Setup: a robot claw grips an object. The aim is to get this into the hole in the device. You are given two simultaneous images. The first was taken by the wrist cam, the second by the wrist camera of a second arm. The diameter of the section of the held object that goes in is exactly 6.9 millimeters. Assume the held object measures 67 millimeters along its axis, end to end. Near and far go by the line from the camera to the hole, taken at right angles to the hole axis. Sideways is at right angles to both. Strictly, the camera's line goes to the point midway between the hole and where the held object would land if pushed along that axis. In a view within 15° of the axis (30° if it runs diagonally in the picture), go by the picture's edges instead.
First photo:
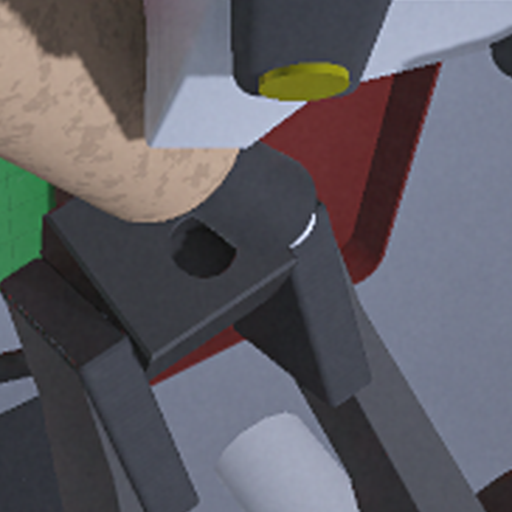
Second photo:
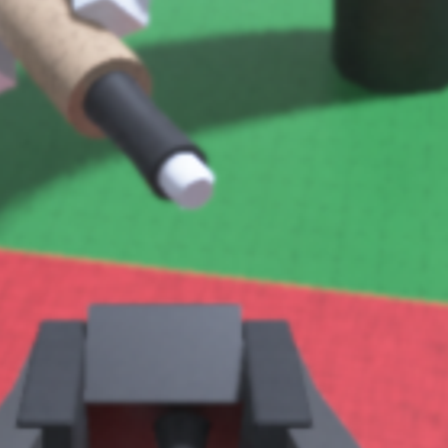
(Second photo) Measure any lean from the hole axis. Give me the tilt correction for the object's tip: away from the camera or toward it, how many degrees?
Away from the camera, 18°
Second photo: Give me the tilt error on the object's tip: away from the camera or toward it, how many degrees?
Toward the camera, 18°
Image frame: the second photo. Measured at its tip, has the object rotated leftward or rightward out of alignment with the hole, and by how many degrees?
Rightward, 28°
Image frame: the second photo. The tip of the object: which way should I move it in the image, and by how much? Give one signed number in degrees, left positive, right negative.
28°
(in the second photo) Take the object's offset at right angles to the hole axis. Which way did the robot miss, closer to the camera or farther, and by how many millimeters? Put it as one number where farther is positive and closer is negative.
-6.2 mm
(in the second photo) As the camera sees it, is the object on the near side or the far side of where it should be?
the near side
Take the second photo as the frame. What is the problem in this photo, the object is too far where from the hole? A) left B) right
B
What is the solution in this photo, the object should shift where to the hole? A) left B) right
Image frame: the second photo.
A
